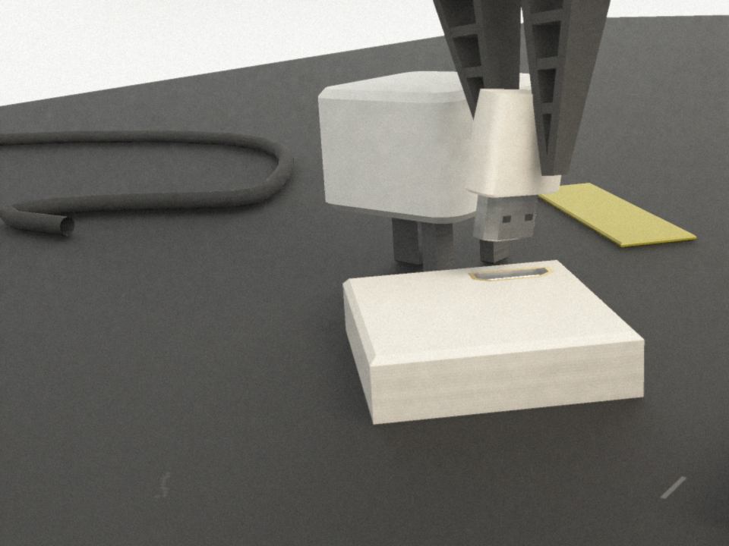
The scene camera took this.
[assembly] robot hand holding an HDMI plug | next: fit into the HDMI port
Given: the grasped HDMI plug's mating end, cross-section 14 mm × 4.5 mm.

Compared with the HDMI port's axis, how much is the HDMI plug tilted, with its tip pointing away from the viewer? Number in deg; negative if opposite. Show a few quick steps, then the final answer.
If it were straight, the HDMI plug would be seen about 76° from end-on
It's seen about 78° from end-on
Its upper end leans 78 - 76 = 2° away from the viewer, so its tip points toward the viewer
Answer: -2

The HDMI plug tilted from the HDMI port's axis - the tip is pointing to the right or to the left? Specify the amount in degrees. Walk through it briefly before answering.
Tip at (506, 237)
20 mm back along its center line: (520, 134)
If it were straight, that would be at (503, 134)
The difference has a component of 16.4 px to the right
At about 5.34 px/mm, that's 16.4 / 5.34 = 3.1 mm
Its upper end leans asin(3.1 / 20) = 9° that way, so its tip points to the left
Answer: left, 9 degrees

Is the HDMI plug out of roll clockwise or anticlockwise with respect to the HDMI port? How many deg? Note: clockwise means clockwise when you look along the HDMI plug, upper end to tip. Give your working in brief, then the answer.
Across its tip, its midline runs from (498, 234) to (514, 239)
Matched to the HDMI port, that would run from (503, 234) to (509, 239)
So it's rolled about 32° anticlockwise
Answer: anticlockwise, 32 degrees
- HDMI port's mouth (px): (512, 274)
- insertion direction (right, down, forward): [0.06, 0.96, 0.28]
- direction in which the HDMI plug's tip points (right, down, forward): [-0.09, 0.96, 0.26]

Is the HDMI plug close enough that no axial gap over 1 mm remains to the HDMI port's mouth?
no
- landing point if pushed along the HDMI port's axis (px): (507, 274)
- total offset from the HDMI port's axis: 1.0 mm
